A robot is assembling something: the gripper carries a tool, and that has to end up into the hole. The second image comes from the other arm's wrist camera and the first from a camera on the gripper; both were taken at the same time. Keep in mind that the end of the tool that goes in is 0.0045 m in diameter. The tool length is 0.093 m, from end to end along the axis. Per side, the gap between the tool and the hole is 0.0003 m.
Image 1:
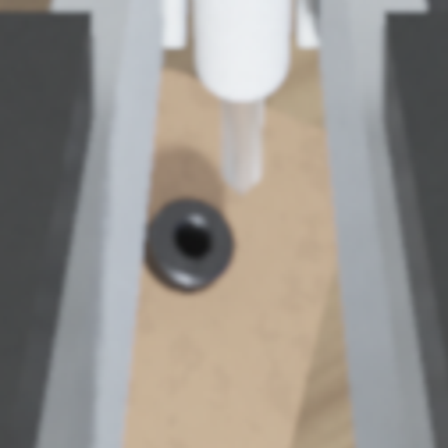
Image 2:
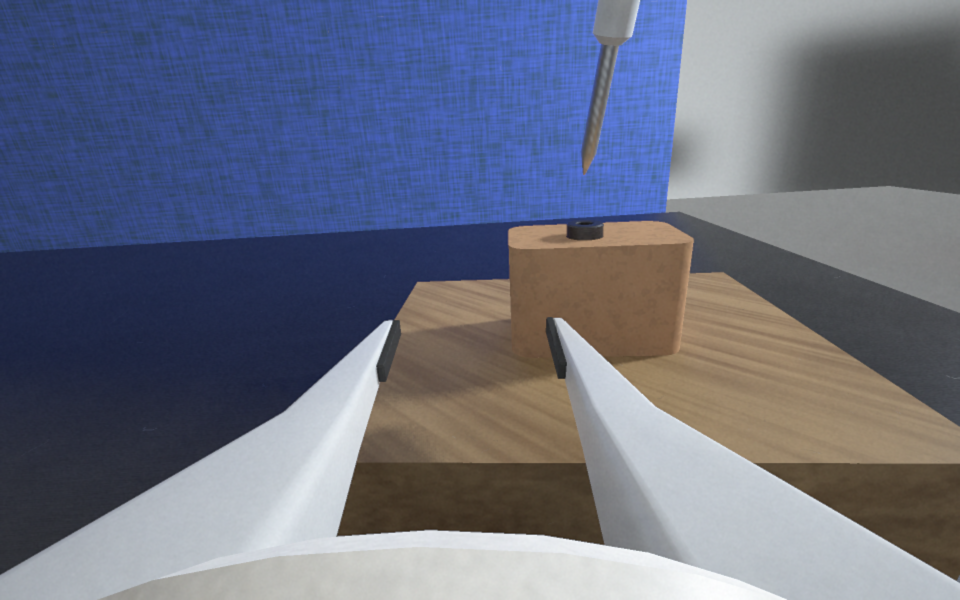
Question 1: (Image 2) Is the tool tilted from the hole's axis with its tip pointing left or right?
left
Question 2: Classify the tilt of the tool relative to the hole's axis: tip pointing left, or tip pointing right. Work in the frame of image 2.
left
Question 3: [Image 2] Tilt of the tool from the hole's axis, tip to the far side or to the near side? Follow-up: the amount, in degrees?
far side, 17°
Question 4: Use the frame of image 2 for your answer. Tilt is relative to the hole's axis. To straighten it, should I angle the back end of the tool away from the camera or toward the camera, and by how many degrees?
Away from the camera, 17 degrees
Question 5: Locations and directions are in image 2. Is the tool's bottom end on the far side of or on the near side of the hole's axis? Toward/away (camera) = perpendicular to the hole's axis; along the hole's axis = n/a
far side
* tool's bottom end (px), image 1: (242, 192)
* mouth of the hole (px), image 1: (193, 238)
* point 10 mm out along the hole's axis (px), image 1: (219, 207)
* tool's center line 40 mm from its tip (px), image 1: (241, 39)
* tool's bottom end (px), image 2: (584, 174)
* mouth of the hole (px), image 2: (585, 223)
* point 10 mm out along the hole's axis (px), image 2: (586, 189)
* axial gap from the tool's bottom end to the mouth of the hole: 14.3 mm
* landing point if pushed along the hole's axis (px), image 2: (582, 222)
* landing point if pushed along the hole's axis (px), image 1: (203, 238)
